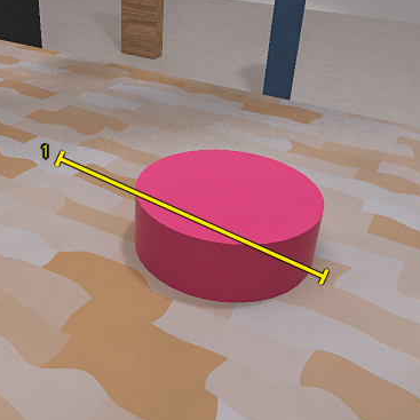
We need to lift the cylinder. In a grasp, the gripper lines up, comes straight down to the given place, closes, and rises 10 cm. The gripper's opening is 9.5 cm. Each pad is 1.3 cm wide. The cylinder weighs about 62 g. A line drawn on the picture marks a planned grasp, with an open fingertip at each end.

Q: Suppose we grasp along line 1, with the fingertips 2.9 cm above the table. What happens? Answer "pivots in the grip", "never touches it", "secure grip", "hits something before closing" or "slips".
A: never touches it
